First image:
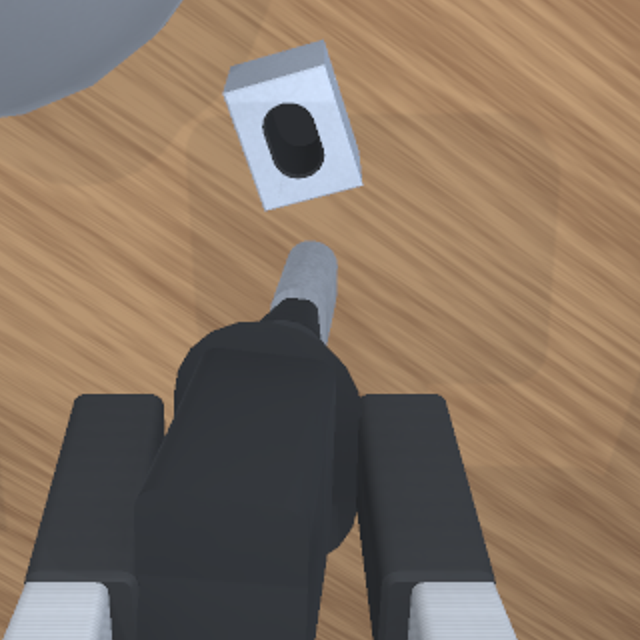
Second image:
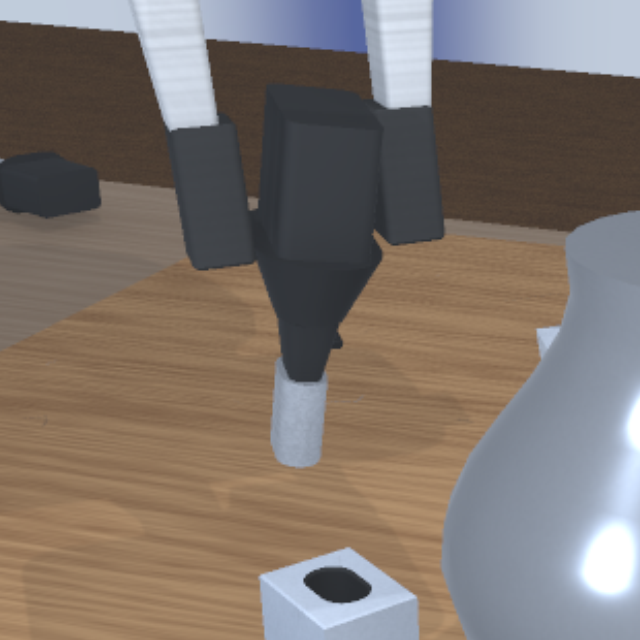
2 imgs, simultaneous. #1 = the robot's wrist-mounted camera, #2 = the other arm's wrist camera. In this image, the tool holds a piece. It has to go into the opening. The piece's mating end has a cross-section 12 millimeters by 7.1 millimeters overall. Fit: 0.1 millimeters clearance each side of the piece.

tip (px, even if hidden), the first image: (312, 278)
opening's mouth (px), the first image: (293, 141)
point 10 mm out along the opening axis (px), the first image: (291, 168)
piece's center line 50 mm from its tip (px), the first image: (238, 546)
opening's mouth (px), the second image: (337, 584)
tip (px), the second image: (295, 450)
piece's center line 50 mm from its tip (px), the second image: (319, 153)
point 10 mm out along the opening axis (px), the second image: (333, 529)
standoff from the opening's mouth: 18.9 mm
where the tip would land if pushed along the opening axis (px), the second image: (302, 552)
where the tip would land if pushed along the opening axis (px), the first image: (313, 213)

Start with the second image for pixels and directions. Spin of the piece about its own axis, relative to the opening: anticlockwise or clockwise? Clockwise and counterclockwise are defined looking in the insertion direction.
clockwise

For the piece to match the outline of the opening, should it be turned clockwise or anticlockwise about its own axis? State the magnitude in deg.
anticlockwise, 18°

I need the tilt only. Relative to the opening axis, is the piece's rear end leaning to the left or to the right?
right

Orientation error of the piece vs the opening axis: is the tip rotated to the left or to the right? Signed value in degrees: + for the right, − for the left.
-8

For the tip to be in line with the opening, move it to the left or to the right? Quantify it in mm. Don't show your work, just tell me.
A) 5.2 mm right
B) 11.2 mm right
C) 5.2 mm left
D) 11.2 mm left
A

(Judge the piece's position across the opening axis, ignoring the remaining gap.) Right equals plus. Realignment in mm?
5.2 mm

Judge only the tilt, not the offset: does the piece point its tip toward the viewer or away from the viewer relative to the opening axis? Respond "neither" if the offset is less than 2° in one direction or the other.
away

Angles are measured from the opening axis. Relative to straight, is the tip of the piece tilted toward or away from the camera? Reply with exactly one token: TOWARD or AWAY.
AWAY

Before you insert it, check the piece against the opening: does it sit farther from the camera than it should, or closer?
Farther

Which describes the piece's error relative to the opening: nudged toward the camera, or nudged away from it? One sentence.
It's nudged away from the camera.
